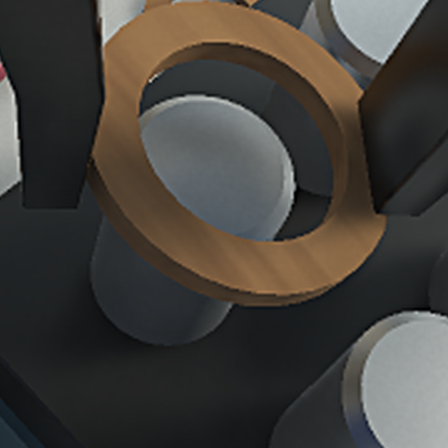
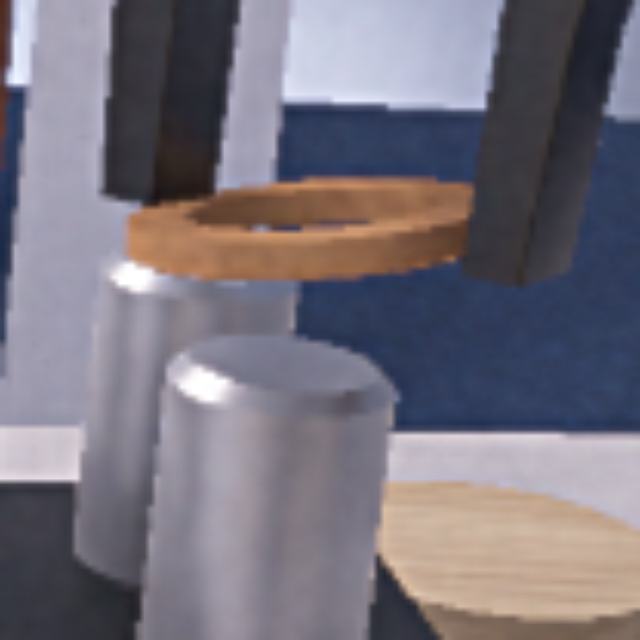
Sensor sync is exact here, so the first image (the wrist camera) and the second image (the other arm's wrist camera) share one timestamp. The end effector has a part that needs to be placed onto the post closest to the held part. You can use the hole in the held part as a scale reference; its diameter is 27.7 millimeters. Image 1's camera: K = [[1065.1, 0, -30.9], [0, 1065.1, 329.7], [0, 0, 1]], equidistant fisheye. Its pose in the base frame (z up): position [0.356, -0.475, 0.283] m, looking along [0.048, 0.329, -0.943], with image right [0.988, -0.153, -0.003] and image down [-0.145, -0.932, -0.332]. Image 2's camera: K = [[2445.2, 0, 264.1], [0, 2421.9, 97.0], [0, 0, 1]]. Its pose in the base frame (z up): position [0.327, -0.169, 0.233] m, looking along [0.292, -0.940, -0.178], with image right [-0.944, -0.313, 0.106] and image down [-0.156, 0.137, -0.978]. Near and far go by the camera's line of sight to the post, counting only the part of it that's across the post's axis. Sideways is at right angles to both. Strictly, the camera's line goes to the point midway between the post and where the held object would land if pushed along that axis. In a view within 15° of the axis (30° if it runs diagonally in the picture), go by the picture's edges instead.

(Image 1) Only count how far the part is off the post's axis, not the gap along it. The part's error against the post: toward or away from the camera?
Toward
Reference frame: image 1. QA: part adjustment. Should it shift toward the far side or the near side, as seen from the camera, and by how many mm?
Far side, 4 mm
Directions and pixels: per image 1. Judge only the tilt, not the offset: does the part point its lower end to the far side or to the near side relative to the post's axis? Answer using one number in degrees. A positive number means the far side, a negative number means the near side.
-5
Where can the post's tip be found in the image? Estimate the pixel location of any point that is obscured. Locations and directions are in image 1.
(210, 166)
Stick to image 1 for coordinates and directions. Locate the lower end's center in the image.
(234, 153)
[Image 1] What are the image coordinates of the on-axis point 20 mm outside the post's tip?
(243, 87)
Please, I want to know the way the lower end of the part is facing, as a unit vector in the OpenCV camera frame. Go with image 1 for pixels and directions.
[-0.18, 0.34, 0.92]
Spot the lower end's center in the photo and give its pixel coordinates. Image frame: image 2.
(315, 244)
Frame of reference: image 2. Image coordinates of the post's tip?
(283, 363)
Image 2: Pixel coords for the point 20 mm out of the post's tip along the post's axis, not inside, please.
(303, 184)
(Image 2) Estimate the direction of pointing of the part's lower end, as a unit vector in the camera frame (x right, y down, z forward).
[0.06, 0.99, 0.11]
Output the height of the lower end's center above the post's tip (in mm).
12
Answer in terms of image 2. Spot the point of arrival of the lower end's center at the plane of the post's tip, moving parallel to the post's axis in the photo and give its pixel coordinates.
(302, 353)
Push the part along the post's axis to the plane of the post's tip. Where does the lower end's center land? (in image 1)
(214, 198)
